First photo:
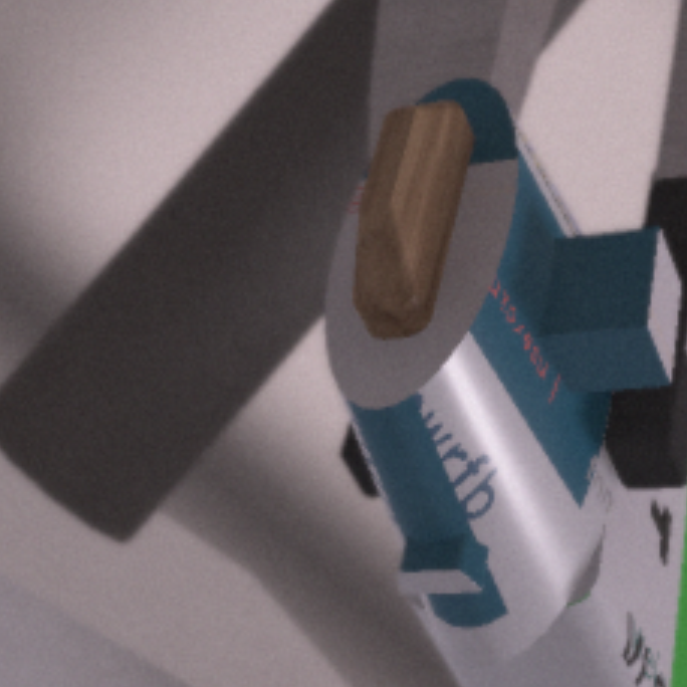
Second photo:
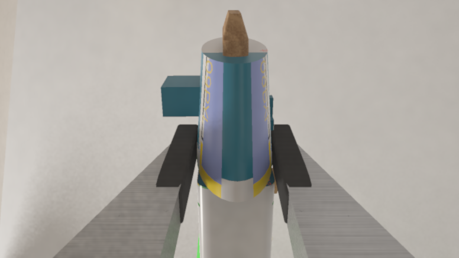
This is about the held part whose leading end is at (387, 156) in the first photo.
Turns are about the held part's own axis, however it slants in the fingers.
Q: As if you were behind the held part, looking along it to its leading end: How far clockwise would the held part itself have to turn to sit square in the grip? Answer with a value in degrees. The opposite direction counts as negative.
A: -2
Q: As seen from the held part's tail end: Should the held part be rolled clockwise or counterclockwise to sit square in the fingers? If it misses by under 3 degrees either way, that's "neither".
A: neither
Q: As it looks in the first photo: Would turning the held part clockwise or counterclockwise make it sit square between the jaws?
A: clockwise
